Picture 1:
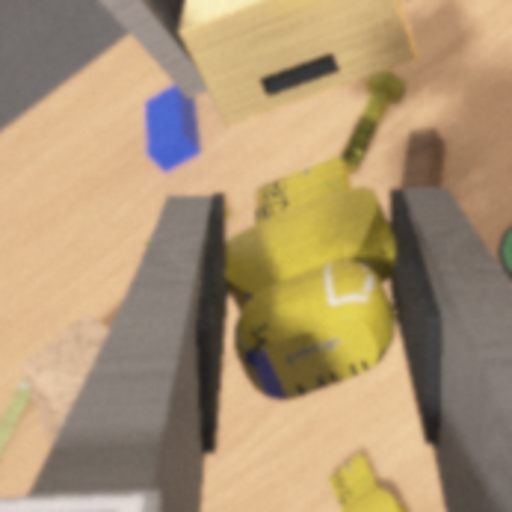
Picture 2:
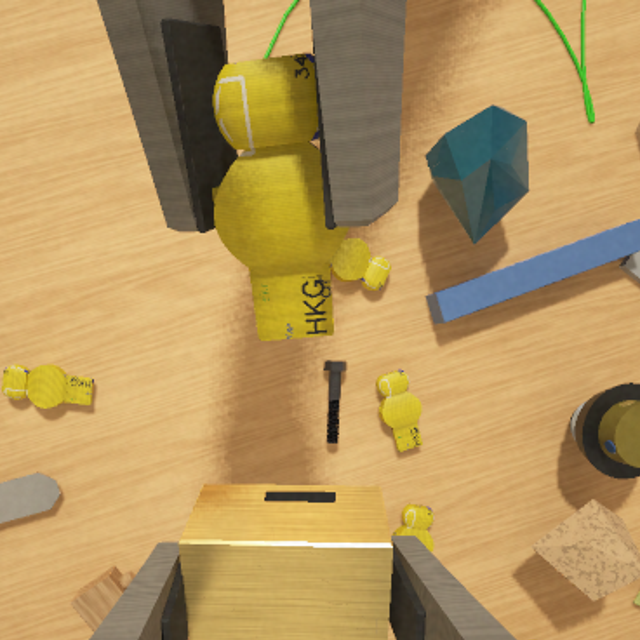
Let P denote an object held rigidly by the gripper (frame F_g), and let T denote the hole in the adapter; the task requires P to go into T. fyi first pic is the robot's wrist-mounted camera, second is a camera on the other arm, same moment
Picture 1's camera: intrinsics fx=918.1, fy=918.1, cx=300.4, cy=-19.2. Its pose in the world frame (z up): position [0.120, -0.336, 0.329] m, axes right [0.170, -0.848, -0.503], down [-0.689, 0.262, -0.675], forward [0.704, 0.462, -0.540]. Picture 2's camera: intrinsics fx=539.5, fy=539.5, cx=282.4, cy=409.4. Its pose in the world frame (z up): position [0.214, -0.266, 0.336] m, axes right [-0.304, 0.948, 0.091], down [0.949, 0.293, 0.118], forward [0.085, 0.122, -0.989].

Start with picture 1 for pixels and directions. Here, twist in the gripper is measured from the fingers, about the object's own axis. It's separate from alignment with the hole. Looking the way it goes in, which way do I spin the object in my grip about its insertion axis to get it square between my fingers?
Clockwise
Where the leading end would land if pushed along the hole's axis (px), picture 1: [300, 75]
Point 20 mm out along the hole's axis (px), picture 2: [299, 419]
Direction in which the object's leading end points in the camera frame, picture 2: [0.11, 0.87, 0.47]
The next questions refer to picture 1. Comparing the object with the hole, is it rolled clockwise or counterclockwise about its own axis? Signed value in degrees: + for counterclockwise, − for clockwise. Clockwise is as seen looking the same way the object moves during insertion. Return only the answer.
0
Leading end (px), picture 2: [296, 335]
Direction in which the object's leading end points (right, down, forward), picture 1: [-0.03, -0.23, 0.97]
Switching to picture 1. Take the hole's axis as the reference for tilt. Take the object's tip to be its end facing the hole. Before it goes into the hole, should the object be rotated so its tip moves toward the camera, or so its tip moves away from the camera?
It should be rotated so its tip moves toward the camera.
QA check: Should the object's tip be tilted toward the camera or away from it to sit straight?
The tip should be tilted 8° toward the camera.
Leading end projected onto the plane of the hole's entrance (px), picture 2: [299, 496]
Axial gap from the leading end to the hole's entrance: 39.4 mm
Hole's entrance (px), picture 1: [299, 75]
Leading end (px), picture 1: [302, 180]
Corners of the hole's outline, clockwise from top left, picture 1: [258, 78], [332, 51], [341, 71], [267, 97]
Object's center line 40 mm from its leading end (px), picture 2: [274, 124]
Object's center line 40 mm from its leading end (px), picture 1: [313, 313]
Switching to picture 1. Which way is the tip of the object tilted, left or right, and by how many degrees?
Left, 2 degrees
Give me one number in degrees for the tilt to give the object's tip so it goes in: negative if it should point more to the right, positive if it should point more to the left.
-2°
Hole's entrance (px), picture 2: [300, 496]
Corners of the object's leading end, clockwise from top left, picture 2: [262, 334], [332, 329], [332, 335], [260, 341]
